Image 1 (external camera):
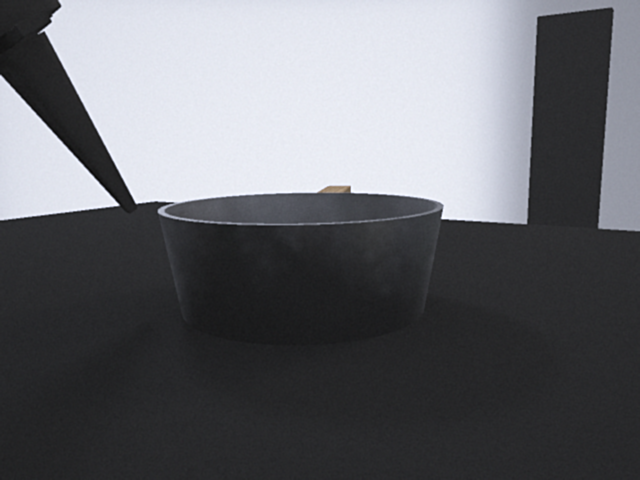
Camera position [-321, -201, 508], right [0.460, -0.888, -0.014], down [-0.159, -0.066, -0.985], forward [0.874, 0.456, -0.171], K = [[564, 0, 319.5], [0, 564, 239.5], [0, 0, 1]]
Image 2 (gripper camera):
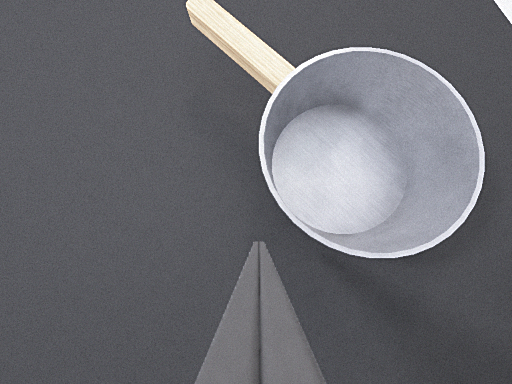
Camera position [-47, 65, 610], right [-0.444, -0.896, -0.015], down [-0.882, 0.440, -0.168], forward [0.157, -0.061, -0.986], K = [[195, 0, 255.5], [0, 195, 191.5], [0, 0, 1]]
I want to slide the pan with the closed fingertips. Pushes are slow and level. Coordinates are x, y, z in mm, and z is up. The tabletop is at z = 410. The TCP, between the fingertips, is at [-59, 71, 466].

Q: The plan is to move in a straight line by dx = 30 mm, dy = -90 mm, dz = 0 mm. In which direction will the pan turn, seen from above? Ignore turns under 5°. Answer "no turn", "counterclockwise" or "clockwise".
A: no turn

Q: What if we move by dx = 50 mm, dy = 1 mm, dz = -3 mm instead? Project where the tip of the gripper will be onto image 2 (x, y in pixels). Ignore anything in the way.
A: [229, 184]
